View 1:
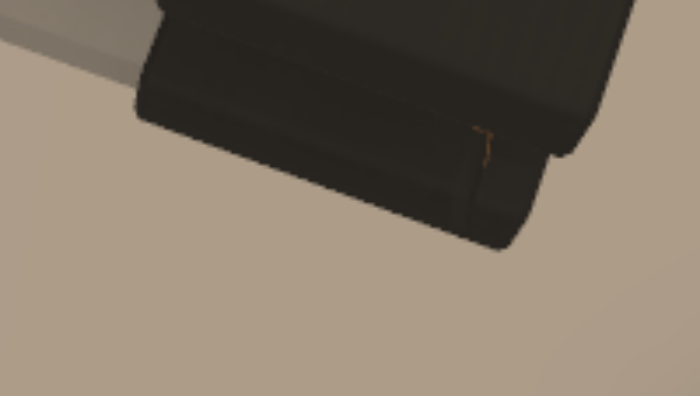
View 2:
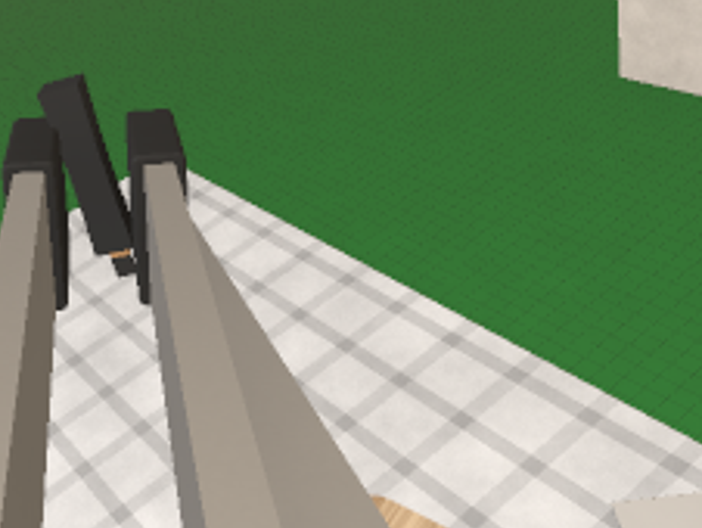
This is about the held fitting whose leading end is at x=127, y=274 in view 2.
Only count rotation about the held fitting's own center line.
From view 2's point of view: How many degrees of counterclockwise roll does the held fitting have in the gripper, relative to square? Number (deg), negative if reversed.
-10
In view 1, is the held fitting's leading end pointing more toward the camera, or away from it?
Toward
